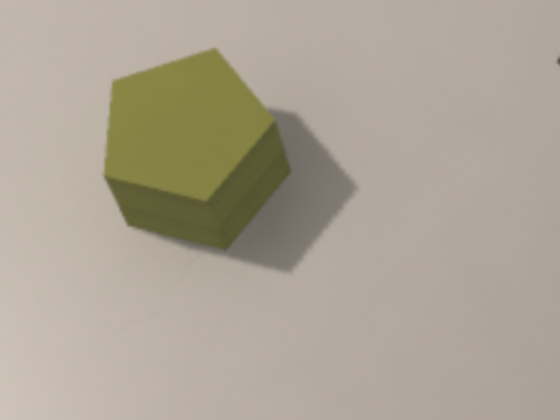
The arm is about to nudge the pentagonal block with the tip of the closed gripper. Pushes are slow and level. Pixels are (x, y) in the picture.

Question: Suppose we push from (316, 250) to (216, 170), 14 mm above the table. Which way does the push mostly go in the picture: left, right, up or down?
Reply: left

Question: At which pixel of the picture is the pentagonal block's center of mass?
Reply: (193, 150)

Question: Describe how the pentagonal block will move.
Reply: It slides along with almost no turn.
